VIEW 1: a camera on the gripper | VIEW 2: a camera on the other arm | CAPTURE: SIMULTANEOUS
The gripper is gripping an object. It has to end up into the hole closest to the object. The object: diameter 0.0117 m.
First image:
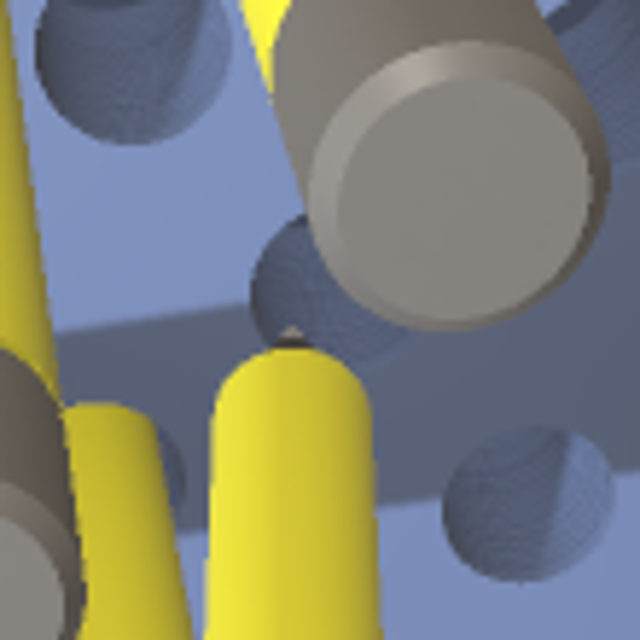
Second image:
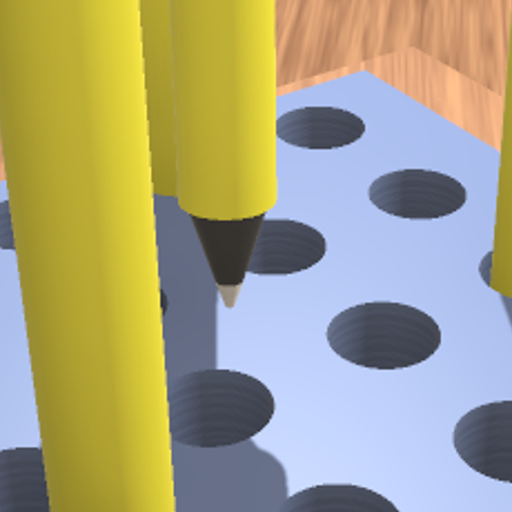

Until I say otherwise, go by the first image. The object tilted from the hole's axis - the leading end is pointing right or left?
right
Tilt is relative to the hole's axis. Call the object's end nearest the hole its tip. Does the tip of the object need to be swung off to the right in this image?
No.
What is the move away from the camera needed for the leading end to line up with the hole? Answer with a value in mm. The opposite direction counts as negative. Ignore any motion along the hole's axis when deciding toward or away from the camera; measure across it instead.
3.3
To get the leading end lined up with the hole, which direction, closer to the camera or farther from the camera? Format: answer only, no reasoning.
farther
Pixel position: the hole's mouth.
(343, 291)
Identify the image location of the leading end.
(292, 335)
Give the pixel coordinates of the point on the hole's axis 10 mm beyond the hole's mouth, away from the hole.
(360, 345)
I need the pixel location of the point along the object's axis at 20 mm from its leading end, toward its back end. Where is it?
(292, 457)
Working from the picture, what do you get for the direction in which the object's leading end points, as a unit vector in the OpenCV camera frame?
[0.00, -0.60, 0.80]
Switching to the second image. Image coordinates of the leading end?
(230, 305)
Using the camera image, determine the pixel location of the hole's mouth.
(213, 406)
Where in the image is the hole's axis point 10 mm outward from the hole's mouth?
(209, 341)
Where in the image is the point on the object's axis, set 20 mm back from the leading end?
(226, 154)
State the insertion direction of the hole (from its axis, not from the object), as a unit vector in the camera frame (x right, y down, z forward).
[-0.01, 0.84, 0.54]
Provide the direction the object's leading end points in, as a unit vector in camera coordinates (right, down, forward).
[-0.02, 0.90, 0.43]
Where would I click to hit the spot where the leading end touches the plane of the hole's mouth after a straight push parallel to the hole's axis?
(232, 379)
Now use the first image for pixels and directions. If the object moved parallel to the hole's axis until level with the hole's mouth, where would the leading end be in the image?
(274, 273)
